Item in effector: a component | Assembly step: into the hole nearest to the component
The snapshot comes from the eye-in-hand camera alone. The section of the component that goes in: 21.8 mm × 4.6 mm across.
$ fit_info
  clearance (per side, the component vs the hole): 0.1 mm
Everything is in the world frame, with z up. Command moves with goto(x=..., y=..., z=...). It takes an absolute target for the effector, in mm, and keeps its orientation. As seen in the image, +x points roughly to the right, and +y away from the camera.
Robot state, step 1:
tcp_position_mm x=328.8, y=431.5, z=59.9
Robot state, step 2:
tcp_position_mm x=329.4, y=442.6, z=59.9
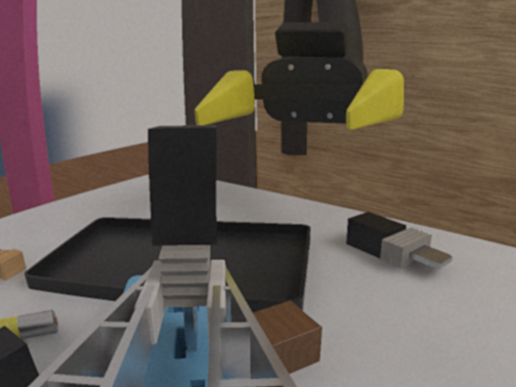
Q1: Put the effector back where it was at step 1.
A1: goto(x=328.8, y=431.5, z=59.9)
